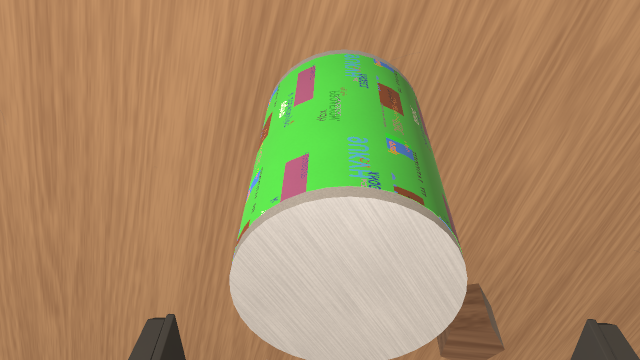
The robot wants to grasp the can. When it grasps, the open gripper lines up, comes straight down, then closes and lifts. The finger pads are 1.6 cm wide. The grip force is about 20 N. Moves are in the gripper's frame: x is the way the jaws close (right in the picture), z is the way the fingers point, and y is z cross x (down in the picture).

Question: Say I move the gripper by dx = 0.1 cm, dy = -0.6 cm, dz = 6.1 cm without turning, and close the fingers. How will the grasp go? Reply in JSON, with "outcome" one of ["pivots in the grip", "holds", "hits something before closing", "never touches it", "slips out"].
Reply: {"outcome": "slips out"}

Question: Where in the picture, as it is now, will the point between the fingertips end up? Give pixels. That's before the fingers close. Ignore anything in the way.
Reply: (368, 165)
